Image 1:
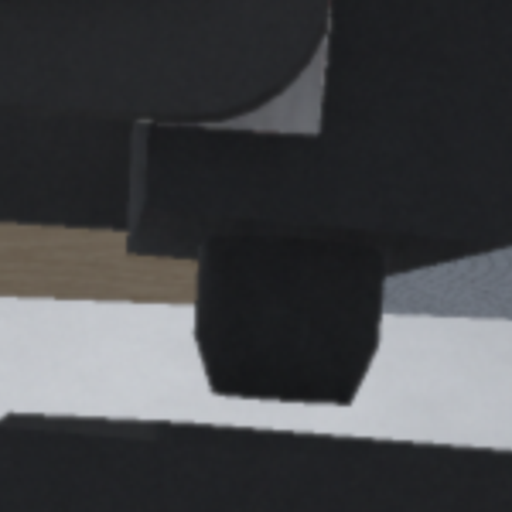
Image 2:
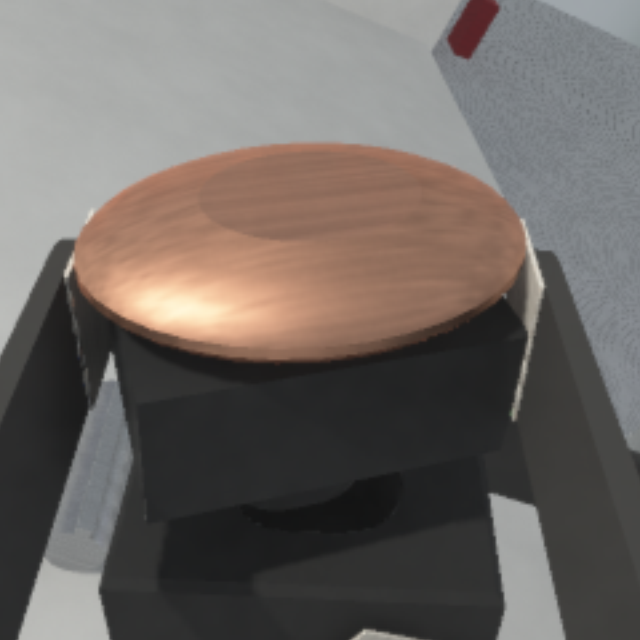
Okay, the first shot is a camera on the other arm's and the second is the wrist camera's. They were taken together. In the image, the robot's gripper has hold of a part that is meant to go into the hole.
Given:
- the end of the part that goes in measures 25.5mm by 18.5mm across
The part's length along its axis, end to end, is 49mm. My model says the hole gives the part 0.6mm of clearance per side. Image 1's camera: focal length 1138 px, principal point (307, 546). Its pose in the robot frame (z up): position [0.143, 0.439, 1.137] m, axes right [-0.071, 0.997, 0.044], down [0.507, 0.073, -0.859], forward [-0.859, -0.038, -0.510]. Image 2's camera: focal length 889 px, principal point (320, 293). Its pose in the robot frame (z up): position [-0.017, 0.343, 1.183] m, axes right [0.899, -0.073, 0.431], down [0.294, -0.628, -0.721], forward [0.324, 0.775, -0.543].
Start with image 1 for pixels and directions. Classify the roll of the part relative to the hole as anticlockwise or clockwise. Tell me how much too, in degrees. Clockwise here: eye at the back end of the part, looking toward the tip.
20° anticlockwise
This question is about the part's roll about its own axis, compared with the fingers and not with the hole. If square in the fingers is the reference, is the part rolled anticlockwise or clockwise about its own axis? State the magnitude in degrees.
19° anticlockwise
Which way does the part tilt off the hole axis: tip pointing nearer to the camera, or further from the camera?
Further
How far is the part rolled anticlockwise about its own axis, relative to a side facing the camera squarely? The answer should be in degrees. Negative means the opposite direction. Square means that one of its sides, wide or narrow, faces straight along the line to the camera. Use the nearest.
9
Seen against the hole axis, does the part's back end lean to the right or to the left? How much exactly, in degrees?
1° left
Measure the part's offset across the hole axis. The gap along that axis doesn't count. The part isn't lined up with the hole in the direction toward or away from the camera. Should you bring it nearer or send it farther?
Nearer
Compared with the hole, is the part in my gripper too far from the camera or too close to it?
It's too far from the camera.
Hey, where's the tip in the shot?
(279, 398)
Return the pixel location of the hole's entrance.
(285, 432)
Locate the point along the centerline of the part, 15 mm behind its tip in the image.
(289, 255)
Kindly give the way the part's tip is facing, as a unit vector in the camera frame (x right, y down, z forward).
[-0.07, 0.98, 0.16]
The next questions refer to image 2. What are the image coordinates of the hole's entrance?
(316, 477)
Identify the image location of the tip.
(292, 469)
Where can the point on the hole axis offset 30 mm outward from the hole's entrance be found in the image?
(319, 330)
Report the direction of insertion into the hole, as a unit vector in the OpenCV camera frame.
[-0.02, 0.79, 0.62]
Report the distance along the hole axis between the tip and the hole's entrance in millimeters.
3.5 mm
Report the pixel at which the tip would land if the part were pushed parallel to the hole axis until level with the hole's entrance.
(292, 484)
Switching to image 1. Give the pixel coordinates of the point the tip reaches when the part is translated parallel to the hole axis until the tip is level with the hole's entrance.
(277, 431)
